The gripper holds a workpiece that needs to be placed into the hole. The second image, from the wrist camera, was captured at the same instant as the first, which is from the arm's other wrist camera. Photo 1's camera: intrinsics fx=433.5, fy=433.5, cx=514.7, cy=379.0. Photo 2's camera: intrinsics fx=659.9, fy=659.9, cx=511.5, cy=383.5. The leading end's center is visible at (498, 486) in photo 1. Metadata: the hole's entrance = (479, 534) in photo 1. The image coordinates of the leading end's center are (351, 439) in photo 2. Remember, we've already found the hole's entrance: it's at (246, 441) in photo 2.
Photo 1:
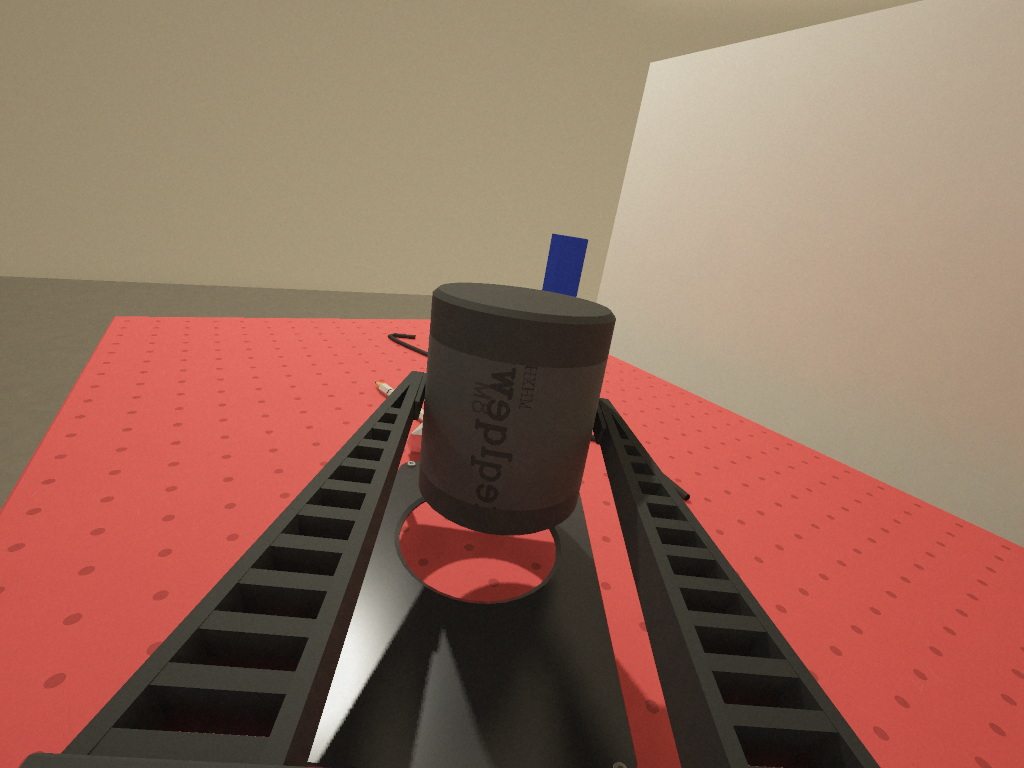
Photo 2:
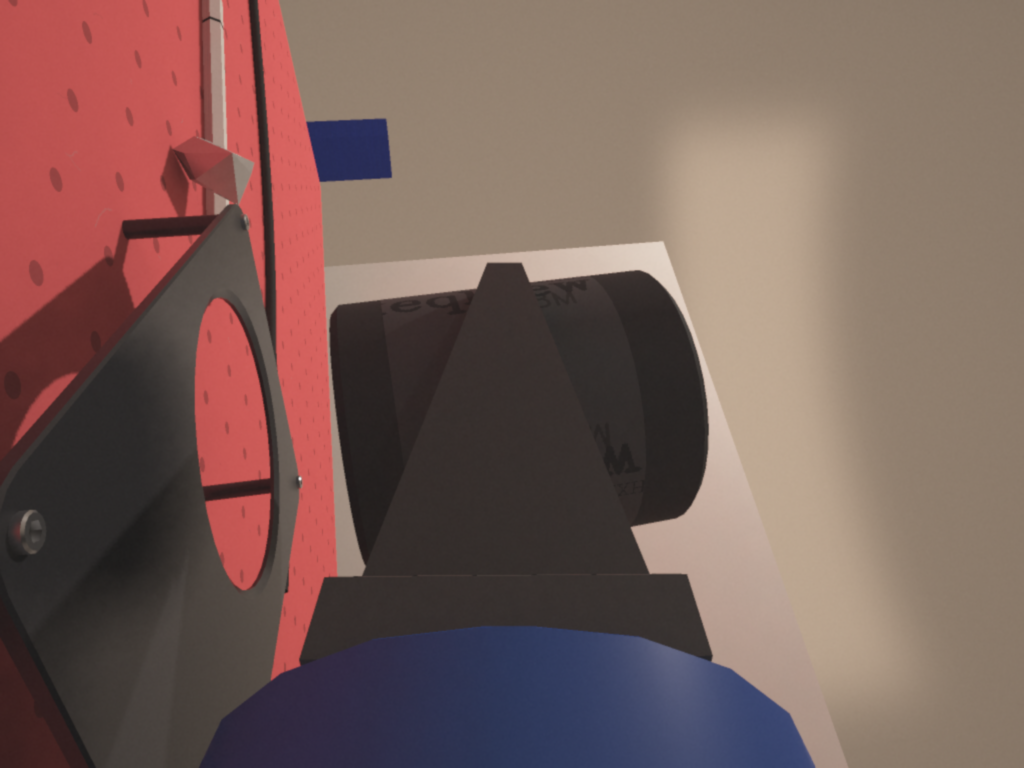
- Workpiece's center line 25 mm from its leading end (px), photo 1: (506, 432)
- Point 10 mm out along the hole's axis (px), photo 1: (482, 515)
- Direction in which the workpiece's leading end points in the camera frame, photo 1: [-0.14, 0.94, 0.31]
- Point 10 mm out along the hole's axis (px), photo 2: (290, 436)
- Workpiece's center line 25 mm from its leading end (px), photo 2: (451, 424)
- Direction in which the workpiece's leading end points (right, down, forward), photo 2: [-0.98, 0.14, -0.17]
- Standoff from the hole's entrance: 23 mm
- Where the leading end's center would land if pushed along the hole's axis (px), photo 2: (252, 450)
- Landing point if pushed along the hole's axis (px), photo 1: (490, 531)
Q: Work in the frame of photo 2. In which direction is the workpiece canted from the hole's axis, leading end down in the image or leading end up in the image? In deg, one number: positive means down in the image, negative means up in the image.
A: 2
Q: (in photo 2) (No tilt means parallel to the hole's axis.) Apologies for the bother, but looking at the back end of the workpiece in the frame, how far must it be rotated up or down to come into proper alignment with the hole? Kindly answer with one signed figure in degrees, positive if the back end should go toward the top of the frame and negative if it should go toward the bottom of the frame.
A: -2°
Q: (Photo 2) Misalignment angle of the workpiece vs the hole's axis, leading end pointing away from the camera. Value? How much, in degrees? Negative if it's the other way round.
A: -1
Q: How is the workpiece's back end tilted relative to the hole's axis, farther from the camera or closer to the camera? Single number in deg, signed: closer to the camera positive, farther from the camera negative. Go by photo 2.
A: -1
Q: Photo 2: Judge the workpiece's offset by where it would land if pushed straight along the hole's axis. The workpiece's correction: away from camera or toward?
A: Toward the camera.
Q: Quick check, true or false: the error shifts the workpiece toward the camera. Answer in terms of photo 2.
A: False
